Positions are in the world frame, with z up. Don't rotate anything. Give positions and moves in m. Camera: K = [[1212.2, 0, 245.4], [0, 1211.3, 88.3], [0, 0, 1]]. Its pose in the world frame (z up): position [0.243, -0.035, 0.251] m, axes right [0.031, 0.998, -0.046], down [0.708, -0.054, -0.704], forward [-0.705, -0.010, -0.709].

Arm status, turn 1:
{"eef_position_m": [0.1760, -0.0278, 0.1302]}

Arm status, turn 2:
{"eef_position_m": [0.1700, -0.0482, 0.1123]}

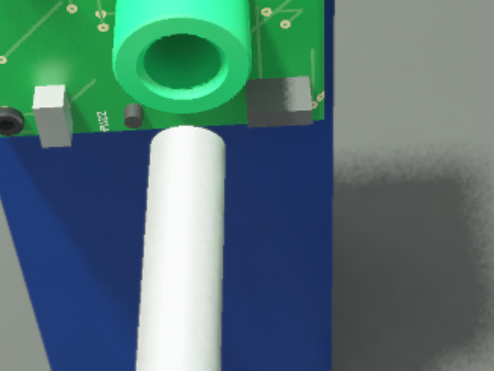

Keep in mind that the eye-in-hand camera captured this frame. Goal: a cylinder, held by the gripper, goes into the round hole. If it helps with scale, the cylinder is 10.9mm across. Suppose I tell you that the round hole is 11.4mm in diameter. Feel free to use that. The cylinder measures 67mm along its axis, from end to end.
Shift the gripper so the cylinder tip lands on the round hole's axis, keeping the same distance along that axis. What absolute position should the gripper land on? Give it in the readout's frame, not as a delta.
[0.1700, -0.0484, 0.1208]
